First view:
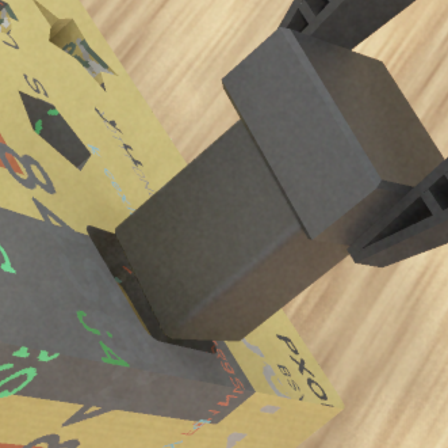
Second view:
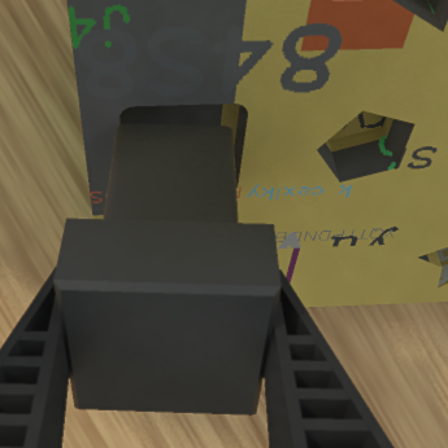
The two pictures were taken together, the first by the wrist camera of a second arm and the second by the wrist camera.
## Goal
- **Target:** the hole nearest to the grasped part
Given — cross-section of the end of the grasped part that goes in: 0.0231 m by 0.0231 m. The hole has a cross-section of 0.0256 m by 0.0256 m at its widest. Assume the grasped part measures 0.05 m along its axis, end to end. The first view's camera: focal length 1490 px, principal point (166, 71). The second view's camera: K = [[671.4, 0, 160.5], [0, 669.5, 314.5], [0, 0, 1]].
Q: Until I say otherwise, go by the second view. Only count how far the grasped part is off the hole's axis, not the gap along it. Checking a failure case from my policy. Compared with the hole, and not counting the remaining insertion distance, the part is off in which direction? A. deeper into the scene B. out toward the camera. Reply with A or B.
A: A
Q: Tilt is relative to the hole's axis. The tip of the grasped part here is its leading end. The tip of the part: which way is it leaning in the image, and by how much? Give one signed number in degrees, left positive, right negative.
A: -4°
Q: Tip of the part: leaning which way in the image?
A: Right
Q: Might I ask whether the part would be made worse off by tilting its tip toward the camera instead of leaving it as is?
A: No
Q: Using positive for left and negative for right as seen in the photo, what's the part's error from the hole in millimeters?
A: +2.1 mm
